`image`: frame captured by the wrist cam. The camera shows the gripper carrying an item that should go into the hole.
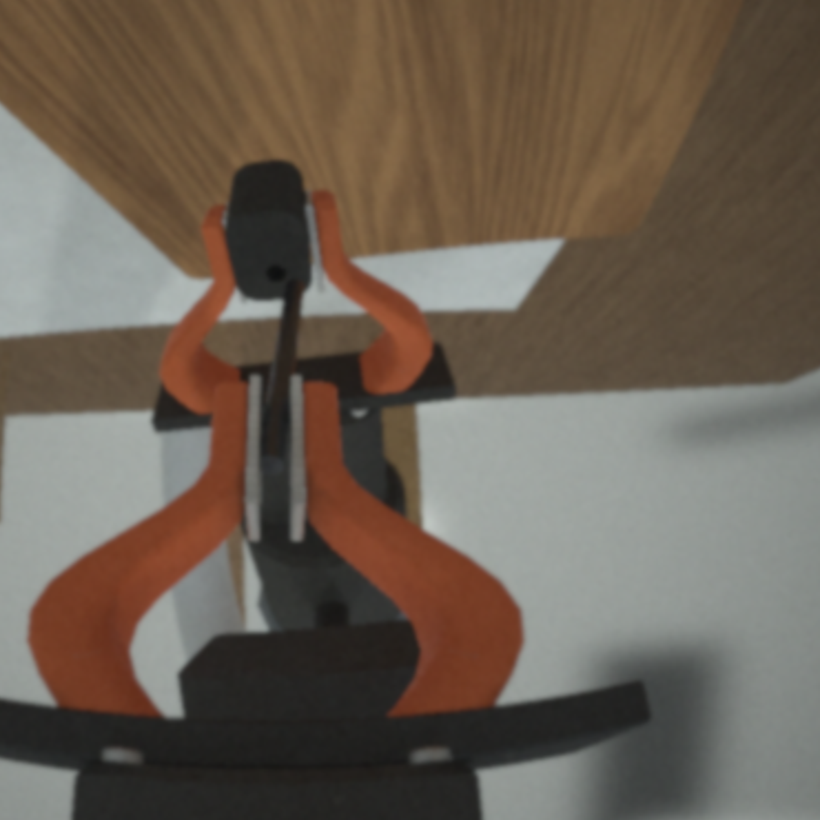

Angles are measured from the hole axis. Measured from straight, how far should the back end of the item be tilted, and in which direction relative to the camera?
8°, away from the camera

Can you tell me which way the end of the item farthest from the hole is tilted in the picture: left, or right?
Left

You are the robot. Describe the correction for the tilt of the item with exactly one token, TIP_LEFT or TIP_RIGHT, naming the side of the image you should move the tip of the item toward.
TIP_LEFT
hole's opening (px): (276, 273)
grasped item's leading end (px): (294, 286)
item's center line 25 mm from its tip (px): (286, 348)
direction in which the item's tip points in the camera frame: [0.07, -0.64, 0.76]
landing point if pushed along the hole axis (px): (294, 273)
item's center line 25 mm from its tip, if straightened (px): (297, 361)
